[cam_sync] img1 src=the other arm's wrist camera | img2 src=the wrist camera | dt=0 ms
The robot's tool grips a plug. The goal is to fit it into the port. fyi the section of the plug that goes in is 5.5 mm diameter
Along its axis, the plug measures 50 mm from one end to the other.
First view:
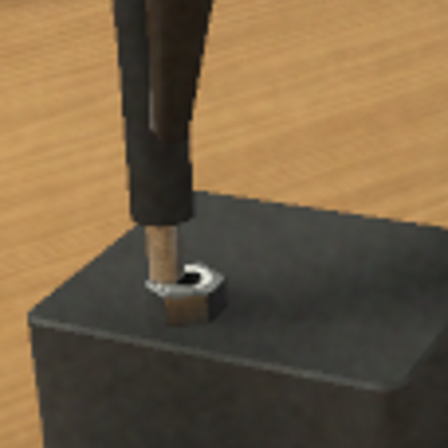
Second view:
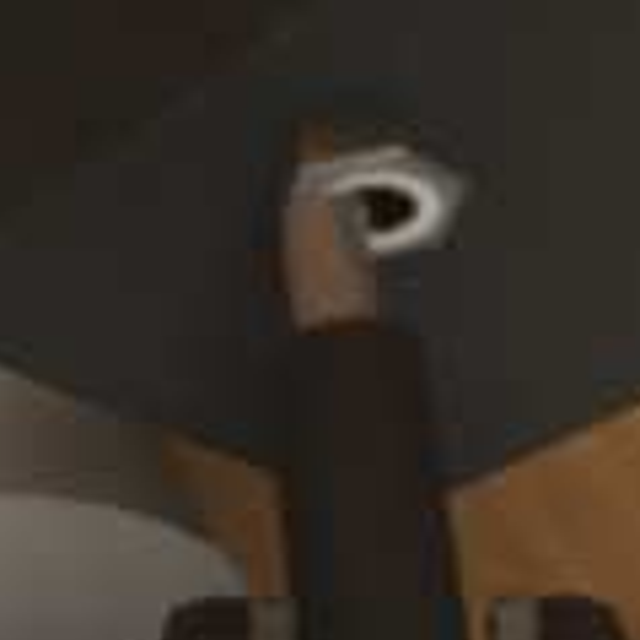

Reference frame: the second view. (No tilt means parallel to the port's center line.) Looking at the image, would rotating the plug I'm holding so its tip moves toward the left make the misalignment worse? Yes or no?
Yes
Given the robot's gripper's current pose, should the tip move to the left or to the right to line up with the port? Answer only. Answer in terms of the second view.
right
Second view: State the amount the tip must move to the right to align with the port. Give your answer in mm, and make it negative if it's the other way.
3.4
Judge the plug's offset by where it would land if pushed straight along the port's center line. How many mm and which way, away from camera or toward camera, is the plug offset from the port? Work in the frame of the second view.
3.8 mm toward the camera.
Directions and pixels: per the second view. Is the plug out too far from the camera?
No
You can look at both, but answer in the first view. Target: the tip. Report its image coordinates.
(167, 281)
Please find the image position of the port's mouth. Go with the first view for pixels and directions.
(184, 278)
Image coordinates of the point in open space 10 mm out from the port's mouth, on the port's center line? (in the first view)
(180, 222)
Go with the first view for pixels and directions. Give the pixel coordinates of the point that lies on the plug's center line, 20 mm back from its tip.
(158, 161)
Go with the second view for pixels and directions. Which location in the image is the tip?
(321, 206)
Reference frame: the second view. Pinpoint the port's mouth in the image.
(374, 210)
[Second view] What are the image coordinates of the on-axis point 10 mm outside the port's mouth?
(382, 343)
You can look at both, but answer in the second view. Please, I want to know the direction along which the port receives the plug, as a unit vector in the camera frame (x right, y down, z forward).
[-0.01, -0.87, 0.49]
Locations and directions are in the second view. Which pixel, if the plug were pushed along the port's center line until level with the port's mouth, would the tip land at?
(320, 180)
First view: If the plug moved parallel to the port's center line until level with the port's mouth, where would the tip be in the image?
(168, 292)
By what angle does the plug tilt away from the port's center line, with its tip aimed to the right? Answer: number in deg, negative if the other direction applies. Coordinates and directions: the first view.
-1
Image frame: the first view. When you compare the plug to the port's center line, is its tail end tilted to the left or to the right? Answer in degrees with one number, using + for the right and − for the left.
1
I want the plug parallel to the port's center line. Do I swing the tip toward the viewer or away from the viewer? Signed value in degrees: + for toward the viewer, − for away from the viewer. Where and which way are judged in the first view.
-5
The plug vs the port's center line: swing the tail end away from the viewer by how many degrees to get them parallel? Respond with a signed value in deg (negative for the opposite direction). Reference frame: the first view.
-5
